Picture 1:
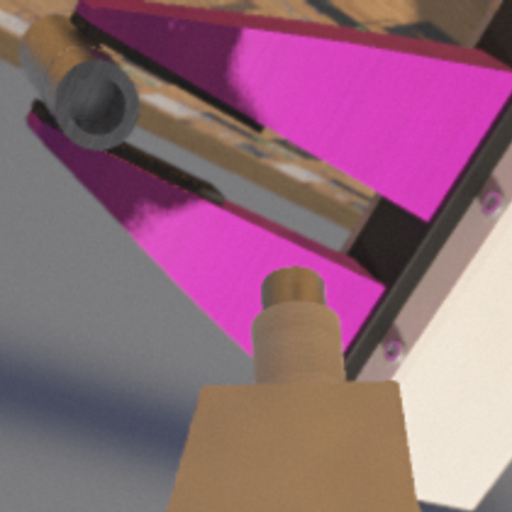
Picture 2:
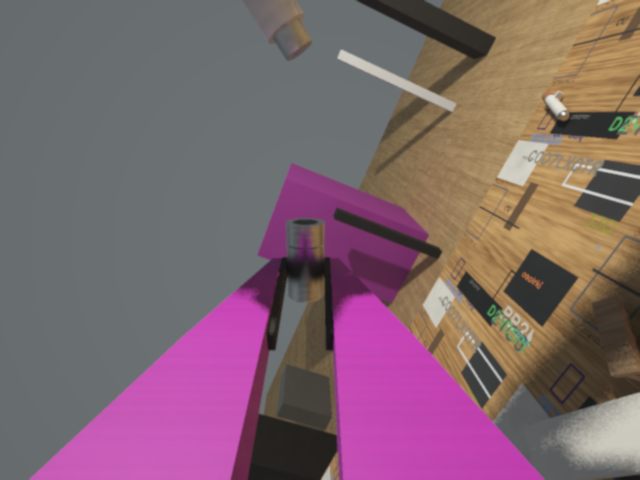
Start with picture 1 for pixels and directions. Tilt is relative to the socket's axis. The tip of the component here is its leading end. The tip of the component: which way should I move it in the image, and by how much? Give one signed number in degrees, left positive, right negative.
17°
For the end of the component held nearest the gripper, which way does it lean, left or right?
left
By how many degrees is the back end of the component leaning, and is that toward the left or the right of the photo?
17°, toward the left.
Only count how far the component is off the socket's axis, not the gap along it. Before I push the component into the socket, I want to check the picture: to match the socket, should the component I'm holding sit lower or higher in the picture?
higher
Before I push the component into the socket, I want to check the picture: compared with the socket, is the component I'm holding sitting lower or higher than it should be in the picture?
lower
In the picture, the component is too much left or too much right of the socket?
Too much right
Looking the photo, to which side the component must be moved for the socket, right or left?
Left
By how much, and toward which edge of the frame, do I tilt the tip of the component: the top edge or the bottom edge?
29° toward the bottom edge
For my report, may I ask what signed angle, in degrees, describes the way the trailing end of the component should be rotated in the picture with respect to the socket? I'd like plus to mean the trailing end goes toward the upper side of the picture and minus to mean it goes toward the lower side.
+29°
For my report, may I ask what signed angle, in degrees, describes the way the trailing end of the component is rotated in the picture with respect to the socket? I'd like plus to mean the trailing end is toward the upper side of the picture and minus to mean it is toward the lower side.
-29°
